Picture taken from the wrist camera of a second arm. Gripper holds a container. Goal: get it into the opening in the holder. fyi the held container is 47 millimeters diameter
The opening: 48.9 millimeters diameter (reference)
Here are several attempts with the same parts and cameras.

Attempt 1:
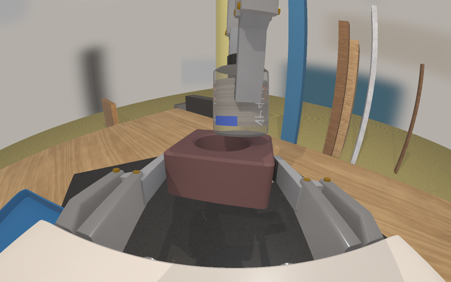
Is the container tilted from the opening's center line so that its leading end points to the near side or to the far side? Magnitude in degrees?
Near side, 8°
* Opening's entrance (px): (222, 140)
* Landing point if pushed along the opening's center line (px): (240, 141)

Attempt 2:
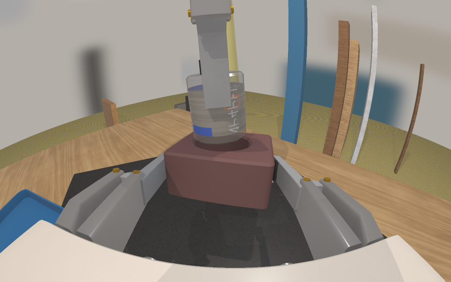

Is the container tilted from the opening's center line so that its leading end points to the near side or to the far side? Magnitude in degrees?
Far side, 8°
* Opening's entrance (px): (222, 140)
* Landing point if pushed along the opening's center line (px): (219, 138)
